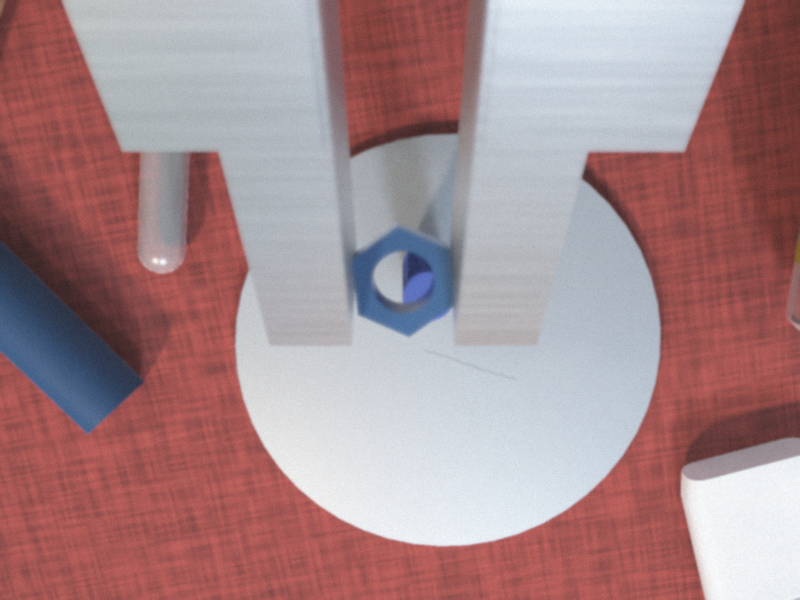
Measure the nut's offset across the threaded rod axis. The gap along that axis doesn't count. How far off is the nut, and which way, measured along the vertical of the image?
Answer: 5.4 mm toward the top
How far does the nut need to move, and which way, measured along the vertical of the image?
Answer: 5.4 mm toward the bottom
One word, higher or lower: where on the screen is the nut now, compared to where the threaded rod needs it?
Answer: higher
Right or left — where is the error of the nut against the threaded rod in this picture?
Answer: Left
